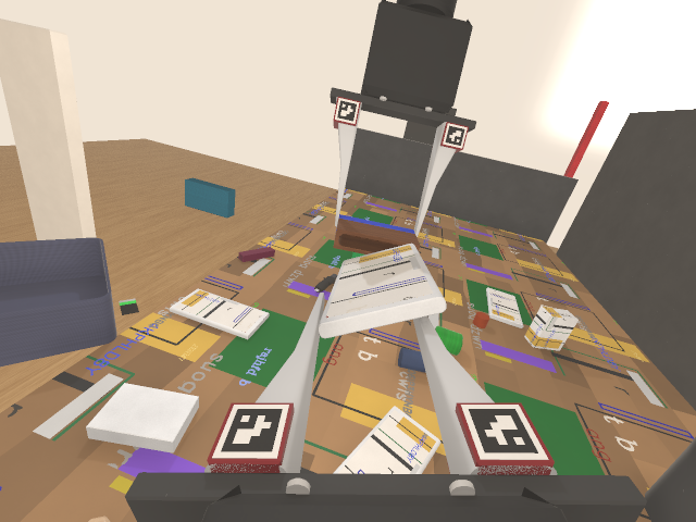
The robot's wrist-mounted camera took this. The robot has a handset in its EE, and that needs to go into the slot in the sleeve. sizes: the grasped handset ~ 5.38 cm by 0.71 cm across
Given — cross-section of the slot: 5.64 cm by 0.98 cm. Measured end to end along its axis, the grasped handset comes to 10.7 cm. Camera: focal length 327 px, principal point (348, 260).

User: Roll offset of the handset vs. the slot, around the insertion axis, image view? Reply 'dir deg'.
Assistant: ccw 28
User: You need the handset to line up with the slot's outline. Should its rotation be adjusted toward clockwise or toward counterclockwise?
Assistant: It should be adjusted toward clockwise.
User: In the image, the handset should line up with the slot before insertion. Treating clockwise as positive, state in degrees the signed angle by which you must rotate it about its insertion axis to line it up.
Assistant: +28°
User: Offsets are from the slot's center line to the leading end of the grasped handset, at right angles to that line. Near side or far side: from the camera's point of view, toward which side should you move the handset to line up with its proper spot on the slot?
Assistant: Near side
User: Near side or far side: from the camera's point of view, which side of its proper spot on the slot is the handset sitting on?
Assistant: Far side
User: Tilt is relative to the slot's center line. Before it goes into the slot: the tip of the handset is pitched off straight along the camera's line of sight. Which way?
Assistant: Away from the lens
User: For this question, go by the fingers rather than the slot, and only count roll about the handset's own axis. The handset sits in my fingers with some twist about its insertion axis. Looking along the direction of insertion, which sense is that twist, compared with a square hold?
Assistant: Counterclockwise
